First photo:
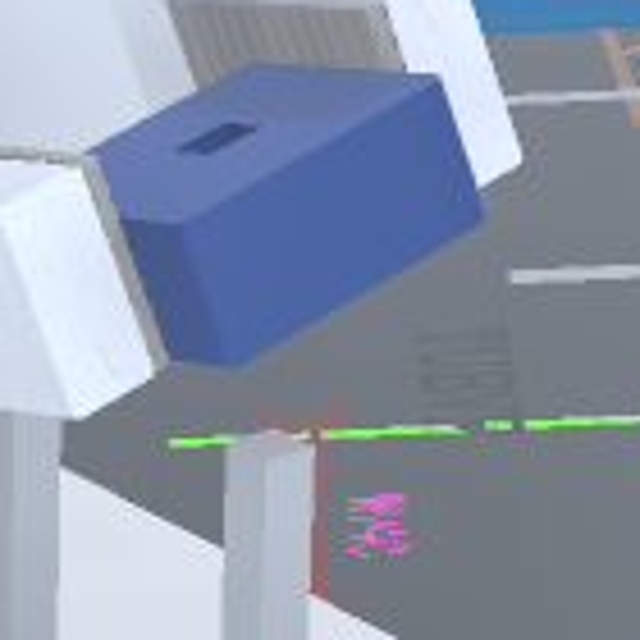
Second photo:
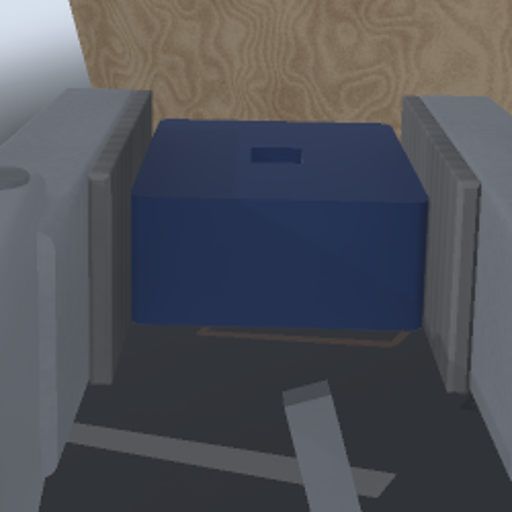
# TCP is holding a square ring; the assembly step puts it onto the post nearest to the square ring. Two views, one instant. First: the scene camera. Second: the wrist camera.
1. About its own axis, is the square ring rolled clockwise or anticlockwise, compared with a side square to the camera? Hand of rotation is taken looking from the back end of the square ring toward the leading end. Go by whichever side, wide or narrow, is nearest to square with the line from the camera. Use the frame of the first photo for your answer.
Anticlockwise
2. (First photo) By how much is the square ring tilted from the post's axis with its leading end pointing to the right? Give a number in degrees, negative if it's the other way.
20
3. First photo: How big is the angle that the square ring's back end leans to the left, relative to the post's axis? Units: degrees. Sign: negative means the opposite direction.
20
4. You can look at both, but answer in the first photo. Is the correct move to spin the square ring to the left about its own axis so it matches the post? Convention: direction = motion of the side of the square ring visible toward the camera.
No
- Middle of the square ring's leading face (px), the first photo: (266, 280)
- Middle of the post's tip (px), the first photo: (270, 444)
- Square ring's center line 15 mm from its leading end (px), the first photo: (216, 138)
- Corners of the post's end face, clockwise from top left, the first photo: (226, 441), (274, 427), (314, 446), (266, 460)
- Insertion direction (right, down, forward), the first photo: [-0.05, 0.96, 0.28]
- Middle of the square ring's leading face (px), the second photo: (274, 268)
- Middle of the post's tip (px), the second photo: (306, 393)
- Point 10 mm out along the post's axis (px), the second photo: (286, 316)
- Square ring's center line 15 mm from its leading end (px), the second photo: (277, 155)
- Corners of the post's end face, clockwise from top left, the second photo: (282, 391), (327, 379), (331, 394), (284, 407)
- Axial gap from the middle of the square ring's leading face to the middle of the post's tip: 16.5 mm
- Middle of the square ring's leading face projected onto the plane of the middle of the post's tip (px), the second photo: (307, 396)
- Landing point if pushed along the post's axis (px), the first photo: (261, 439)
